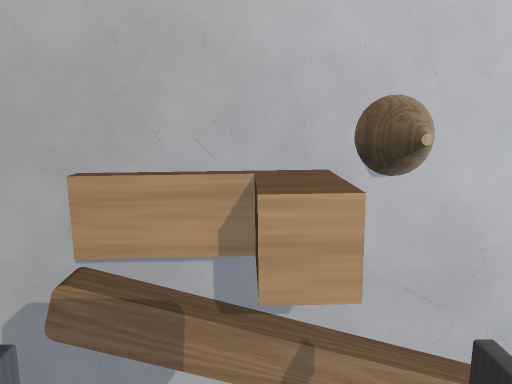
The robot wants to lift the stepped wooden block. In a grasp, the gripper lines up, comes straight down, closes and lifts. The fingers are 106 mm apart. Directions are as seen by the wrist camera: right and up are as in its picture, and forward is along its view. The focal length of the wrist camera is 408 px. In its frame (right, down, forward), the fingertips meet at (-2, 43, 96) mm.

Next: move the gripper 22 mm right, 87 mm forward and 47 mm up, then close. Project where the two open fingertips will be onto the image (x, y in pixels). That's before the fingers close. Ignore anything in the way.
(182, 183) and (417, 182)

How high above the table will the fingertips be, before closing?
21 mm

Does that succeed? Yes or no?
Yes
